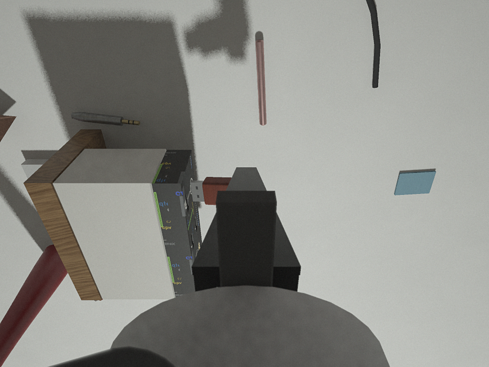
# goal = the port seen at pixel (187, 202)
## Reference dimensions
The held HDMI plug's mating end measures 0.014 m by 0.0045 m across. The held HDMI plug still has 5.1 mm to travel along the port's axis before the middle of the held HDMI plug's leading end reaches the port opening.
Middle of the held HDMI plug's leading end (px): (192, 190)
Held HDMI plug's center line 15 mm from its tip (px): (214, 191)
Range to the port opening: 21.3 cm
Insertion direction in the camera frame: [-1.00, 0.00, 0.00]
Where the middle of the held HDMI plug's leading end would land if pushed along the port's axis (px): (184, 190)
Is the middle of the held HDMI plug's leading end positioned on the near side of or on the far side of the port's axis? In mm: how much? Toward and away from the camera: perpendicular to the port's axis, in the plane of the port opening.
Hard to tell from this view: somewhere between 14.0 mm to the near side and 1.0 mm to the far side. I'd look again from closer, or from another side.
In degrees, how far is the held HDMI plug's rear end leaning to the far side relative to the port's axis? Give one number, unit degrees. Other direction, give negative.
-10.6
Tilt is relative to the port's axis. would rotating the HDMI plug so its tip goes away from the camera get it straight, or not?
no
